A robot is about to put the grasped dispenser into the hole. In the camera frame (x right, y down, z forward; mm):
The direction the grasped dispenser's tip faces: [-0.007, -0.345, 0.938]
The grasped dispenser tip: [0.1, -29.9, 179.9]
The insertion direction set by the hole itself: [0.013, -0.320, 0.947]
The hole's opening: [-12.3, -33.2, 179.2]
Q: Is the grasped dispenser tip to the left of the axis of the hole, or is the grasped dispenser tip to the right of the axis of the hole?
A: right

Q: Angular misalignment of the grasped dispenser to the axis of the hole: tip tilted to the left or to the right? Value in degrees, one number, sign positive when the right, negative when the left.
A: -1

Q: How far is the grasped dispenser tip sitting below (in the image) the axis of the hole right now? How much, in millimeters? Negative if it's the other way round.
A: 3.3

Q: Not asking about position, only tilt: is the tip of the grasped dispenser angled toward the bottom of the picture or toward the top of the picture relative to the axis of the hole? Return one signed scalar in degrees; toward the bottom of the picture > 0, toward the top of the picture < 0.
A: -2
